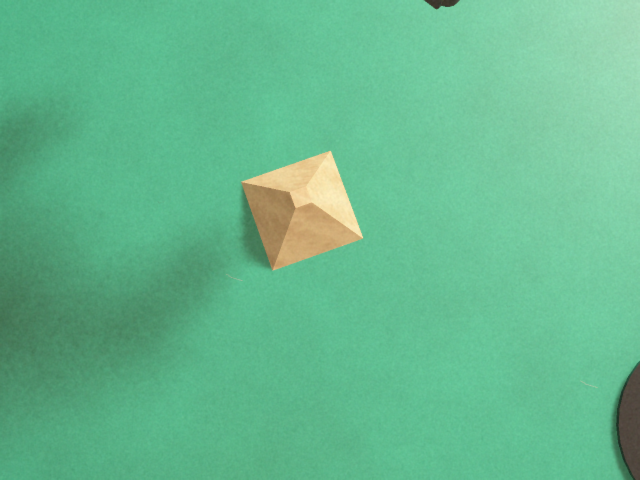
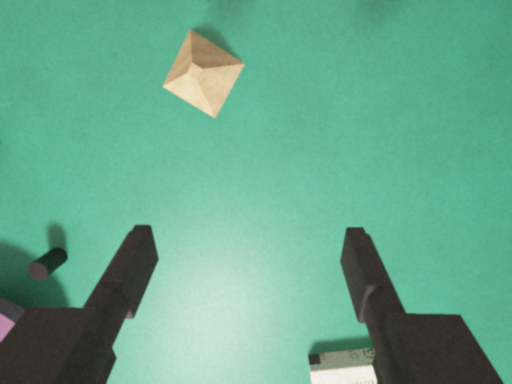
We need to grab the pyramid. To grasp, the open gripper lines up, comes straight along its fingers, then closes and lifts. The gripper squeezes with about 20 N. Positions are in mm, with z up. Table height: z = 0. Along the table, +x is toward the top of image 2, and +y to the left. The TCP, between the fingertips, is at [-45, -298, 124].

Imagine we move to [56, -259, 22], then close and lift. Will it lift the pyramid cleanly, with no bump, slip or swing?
No.

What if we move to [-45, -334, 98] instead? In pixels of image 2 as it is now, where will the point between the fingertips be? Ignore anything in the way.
[319, 223]

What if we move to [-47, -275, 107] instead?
[205, 231]
